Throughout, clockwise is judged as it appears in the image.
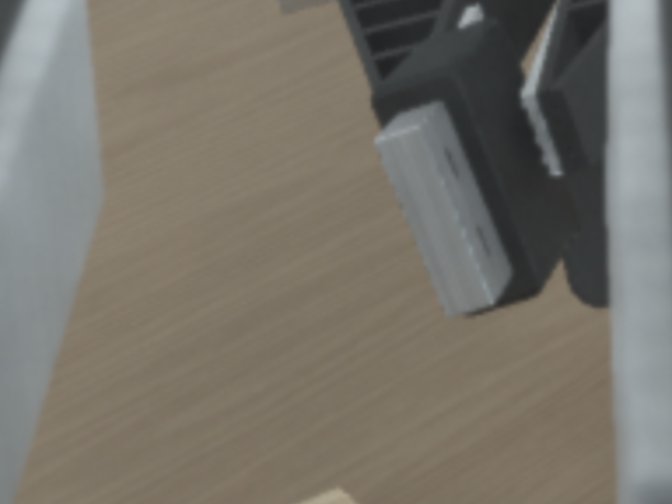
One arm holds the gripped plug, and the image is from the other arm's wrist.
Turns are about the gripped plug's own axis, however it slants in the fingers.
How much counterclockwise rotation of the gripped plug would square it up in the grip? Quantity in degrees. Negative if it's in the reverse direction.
-4
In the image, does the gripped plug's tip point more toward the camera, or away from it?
toward
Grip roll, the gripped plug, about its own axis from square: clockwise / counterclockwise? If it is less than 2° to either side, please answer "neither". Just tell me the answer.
counterclockwise
